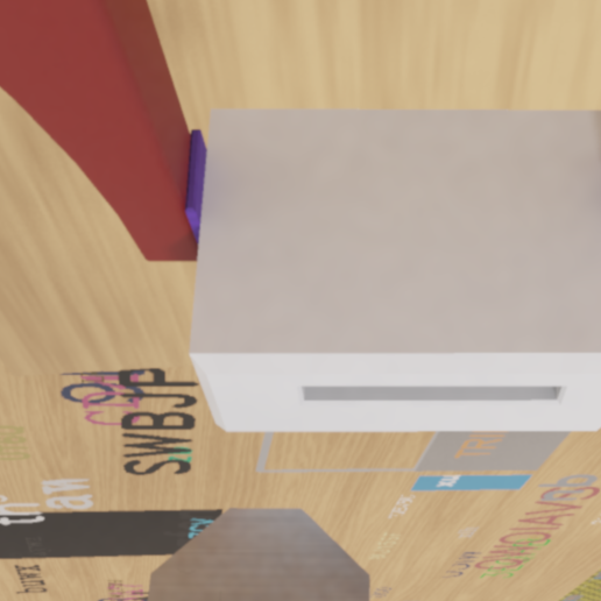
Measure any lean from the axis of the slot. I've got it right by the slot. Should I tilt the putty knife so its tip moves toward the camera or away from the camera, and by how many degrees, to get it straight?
Tip toward the camera, 2°
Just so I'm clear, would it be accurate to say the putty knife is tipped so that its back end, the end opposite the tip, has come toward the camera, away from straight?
Yes
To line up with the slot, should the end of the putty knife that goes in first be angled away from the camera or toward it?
toward
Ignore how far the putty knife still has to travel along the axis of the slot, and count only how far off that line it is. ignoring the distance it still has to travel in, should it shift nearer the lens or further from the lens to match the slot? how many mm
nearer the lens, 20 mm
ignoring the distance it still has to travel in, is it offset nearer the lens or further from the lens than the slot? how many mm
further from the lens, 20 mm
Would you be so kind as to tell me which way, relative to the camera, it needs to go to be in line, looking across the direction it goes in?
Toward the camera
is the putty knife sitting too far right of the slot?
no
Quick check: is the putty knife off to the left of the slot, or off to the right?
It's off to the left.
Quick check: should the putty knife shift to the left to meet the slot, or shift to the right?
It should shift to the right.
